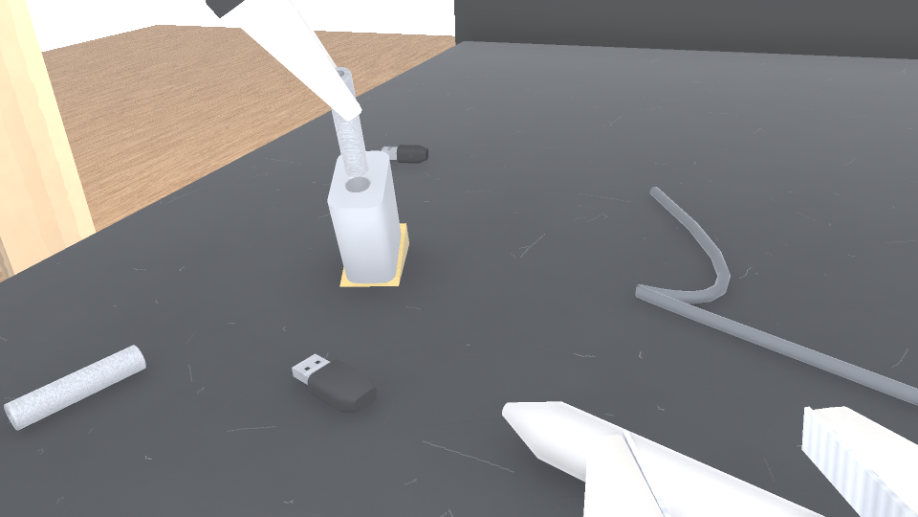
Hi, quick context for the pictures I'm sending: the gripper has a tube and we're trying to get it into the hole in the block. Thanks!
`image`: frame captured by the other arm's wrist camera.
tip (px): (356, 169)
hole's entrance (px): (357, 183)
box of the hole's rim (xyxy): [345, 175, 369, 191]
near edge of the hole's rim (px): (359, 191)
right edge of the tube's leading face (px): (368, 166)
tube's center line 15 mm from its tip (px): (351, 142)
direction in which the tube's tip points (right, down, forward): [0.05, 0.68, 0.73]
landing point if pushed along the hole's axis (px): (359, 182)
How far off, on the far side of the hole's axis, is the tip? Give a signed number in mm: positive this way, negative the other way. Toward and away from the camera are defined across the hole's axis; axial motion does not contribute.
+0.6
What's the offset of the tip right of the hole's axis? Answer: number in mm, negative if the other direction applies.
+0.9
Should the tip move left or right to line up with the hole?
left
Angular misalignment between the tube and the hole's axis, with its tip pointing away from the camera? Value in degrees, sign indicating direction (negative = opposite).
0
